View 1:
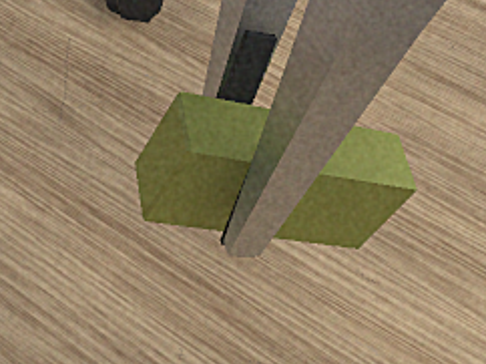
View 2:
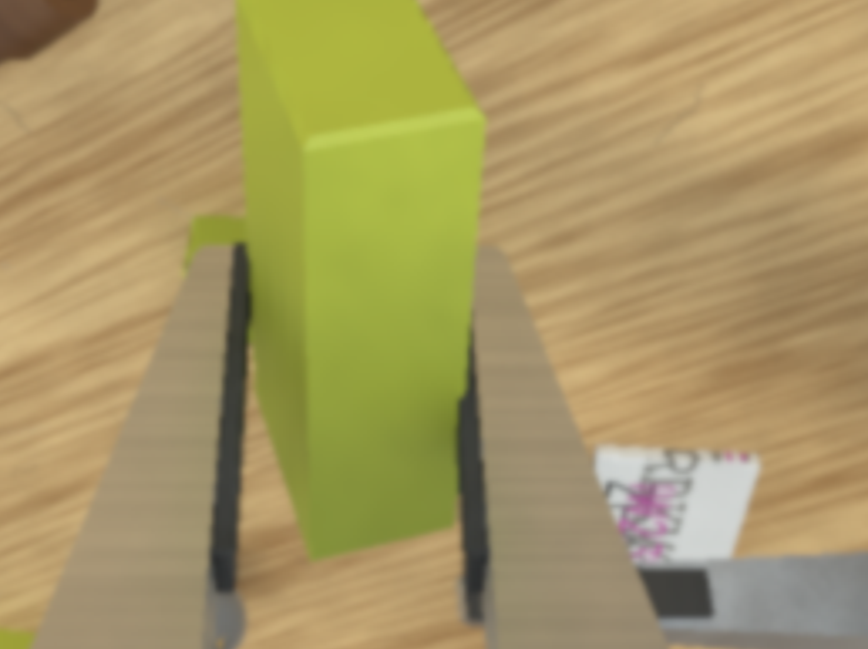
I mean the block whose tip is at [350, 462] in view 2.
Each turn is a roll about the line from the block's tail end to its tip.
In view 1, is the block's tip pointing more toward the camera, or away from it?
toward

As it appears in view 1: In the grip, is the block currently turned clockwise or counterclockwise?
clockwise

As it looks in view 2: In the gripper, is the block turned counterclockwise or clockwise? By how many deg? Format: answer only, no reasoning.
counterclockwise, 16.4°
